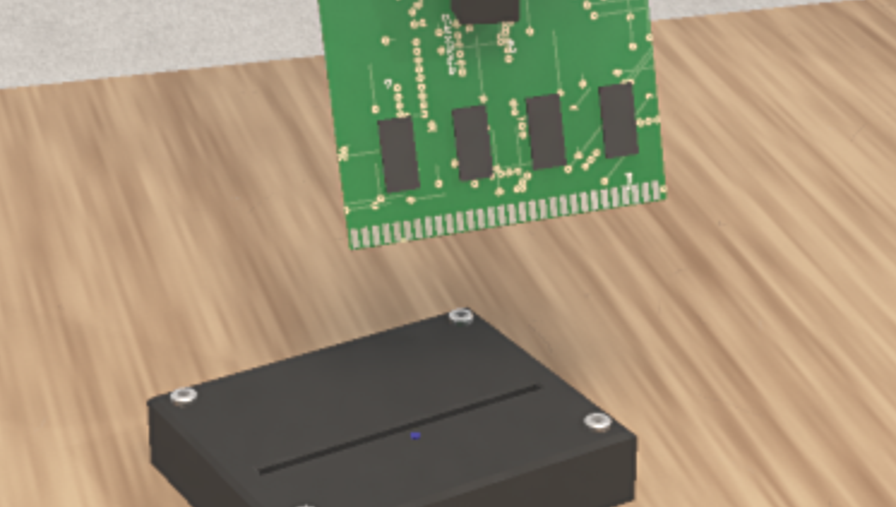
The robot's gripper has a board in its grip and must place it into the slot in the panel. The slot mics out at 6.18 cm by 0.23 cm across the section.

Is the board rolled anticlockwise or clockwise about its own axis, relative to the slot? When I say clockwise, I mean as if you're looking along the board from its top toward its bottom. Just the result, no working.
clockwise
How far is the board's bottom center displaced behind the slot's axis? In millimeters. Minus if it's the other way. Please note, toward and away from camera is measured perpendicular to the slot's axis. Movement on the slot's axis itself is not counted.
10.2
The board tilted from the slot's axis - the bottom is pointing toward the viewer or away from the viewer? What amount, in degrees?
11° toward
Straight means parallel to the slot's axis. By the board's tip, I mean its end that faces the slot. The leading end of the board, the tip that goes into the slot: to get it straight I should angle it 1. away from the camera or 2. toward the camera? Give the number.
1
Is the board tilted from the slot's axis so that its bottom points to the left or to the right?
right
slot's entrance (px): [403, 426]
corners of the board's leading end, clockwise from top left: [354, 248], [659, 199], [662, 200], [355, 250]
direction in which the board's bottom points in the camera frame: [0.12, 0.96, 0.25]
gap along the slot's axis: 38.0 mm
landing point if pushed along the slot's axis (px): [506, 399]
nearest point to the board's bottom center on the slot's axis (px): [402, 248]
